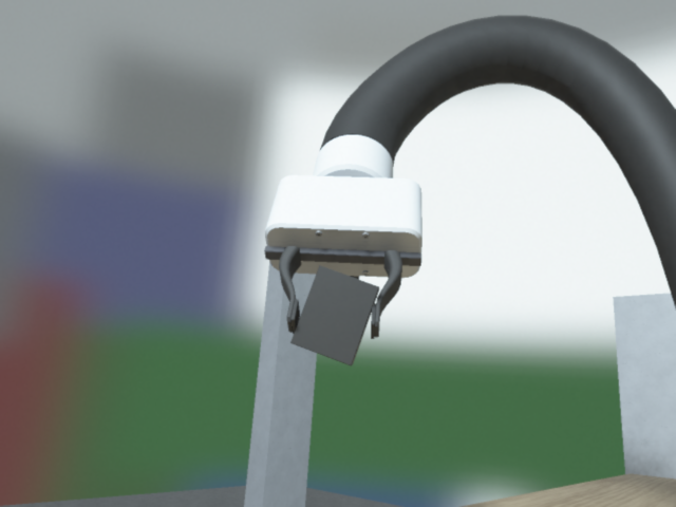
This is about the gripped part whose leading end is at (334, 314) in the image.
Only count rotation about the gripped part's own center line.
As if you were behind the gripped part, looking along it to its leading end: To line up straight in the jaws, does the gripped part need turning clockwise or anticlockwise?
clockwise
